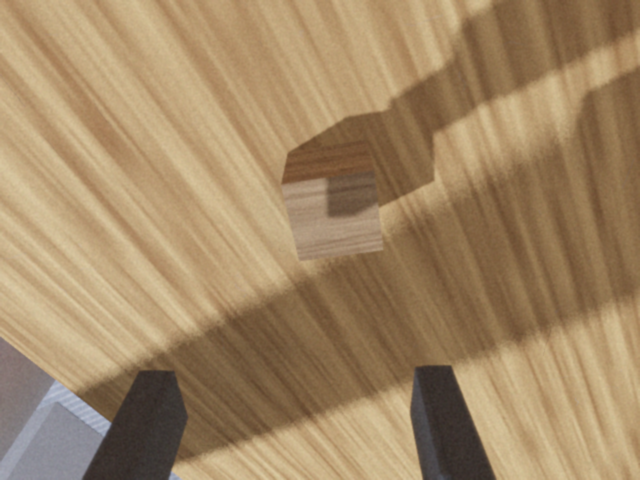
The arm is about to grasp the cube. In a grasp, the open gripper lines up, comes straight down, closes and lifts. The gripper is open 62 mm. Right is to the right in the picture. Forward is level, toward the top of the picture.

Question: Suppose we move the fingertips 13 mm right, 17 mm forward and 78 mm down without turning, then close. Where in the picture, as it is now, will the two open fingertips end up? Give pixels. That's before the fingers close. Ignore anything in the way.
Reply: (262, 208) and (414, 204)

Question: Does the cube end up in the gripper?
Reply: Yes.
